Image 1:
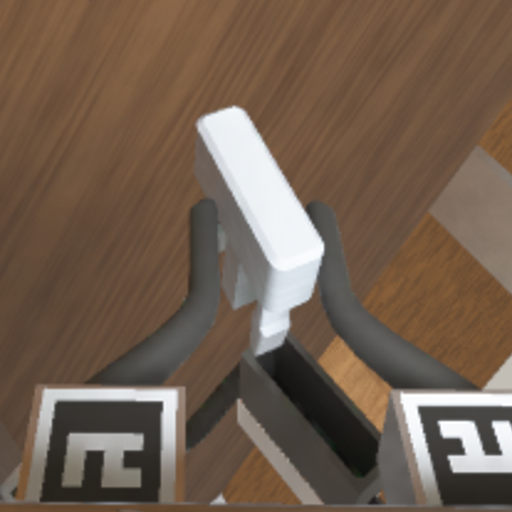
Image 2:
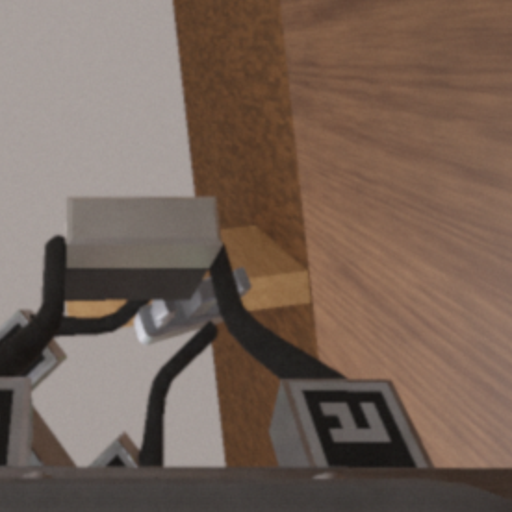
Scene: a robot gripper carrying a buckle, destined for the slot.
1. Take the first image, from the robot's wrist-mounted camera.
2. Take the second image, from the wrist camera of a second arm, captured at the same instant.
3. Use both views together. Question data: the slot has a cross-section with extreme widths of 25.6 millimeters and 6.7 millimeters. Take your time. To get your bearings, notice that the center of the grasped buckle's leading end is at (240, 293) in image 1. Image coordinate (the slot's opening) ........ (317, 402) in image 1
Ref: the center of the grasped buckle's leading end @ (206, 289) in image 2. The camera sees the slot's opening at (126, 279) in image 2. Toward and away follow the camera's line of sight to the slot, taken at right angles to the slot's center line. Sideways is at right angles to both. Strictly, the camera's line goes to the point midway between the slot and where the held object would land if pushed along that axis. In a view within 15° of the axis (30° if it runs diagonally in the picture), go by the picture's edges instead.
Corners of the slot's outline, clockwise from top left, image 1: (251, 355), (279, 330), (388, 452), (359, 482)
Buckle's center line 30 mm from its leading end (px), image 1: (254, 197)
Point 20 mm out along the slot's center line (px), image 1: (328, 356)
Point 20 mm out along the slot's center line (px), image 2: (120, 304)
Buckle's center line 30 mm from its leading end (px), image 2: (185, 314)
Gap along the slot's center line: 7.9 mm
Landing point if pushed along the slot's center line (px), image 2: (212, 279)
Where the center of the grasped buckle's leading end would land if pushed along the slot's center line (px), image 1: (239, 312)
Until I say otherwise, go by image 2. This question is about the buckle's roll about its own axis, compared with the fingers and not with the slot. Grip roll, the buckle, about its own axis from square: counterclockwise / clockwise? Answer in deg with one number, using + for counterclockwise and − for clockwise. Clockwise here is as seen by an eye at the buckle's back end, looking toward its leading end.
24
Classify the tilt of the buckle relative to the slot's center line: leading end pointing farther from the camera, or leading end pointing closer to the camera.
Closer
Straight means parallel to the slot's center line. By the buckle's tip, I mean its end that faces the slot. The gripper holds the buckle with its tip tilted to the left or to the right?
The tip is tilted to the right.
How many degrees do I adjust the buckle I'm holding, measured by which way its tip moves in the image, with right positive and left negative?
-2°
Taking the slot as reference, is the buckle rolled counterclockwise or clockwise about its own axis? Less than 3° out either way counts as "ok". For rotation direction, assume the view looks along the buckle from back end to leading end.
Clockwise
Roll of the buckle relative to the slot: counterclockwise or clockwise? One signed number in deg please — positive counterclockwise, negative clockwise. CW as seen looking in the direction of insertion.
-16
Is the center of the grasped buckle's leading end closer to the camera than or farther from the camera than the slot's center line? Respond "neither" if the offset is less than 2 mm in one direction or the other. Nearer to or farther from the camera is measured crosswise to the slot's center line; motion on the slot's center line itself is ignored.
Farther
